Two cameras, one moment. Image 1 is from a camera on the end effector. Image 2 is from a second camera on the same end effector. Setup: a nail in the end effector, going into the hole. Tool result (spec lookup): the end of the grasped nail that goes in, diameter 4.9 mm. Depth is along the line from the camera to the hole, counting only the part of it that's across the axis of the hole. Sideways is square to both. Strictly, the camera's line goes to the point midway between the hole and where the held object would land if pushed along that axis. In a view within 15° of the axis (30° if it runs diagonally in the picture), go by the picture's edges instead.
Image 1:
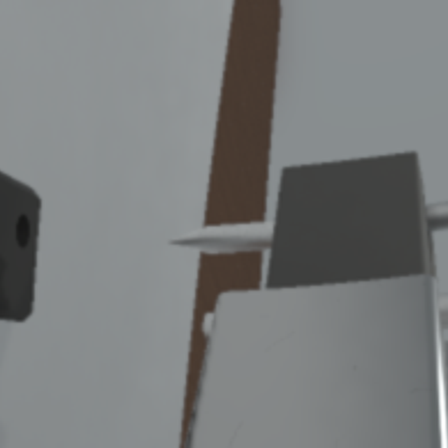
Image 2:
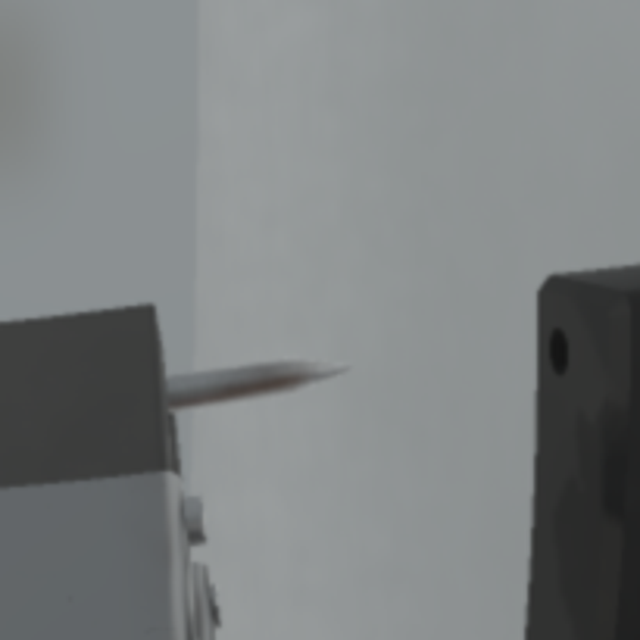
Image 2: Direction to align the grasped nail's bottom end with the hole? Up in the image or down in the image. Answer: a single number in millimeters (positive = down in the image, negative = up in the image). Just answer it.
0.8

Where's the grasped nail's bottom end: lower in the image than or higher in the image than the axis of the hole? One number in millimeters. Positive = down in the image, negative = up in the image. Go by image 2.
-0.8

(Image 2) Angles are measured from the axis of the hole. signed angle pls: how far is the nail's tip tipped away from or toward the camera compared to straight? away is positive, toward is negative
-6°

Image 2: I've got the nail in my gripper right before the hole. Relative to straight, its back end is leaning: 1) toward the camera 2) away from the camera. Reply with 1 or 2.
2

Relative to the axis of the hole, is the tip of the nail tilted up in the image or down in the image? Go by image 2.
Up
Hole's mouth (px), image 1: (23, 231)
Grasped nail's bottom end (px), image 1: (170, 242)
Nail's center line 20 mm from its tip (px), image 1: (278, 234)
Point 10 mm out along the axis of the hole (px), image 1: (72, 235)
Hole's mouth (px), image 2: (558, 351)
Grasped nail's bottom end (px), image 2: (350, 366)
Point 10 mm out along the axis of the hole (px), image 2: (488, 359)
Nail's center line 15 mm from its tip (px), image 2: (231, 385)
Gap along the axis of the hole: 28.3 mm
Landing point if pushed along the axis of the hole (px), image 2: (559, 345)
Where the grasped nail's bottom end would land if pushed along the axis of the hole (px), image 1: (24, 232)

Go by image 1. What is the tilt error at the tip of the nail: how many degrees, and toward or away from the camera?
6° away from the camera

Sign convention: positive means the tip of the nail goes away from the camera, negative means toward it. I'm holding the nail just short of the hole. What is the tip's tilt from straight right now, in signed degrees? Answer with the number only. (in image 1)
6
